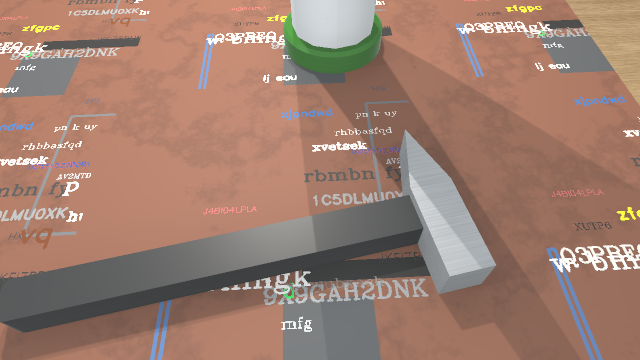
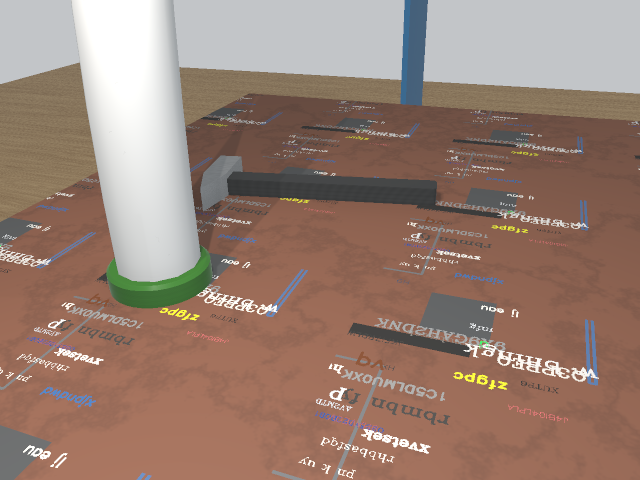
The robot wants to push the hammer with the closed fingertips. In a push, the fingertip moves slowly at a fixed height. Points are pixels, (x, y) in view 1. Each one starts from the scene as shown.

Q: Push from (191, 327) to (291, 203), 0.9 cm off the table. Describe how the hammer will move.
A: It slides, and turns clockwise by about 30° (seen from above).

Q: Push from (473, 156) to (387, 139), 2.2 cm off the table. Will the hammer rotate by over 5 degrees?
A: Yes.

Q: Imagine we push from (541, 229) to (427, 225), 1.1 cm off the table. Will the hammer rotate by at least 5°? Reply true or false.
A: false

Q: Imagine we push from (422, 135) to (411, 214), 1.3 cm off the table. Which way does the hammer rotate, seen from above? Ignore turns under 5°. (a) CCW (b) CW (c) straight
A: a

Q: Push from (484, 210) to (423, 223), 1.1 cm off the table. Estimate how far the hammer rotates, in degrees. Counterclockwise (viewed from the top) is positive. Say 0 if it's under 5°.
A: 0
